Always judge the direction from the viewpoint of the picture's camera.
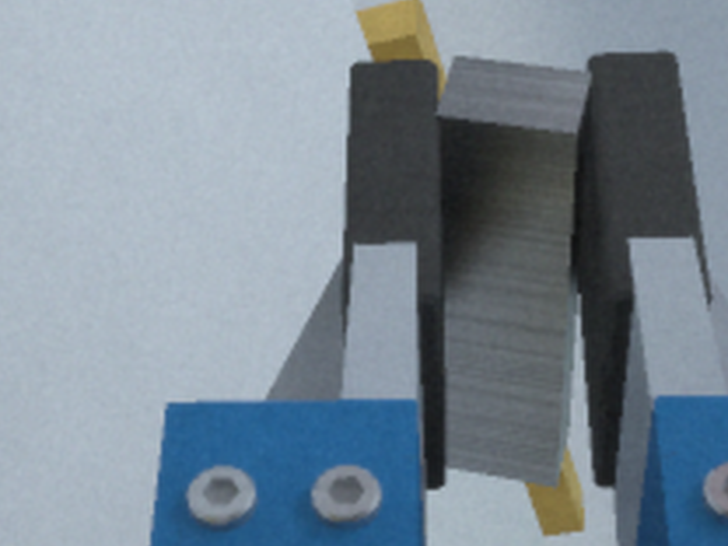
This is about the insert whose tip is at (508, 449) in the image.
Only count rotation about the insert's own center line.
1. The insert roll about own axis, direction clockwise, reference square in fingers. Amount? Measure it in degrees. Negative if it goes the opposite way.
13
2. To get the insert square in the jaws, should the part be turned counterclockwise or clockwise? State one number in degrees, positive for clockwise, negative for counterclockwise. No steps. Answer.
-13
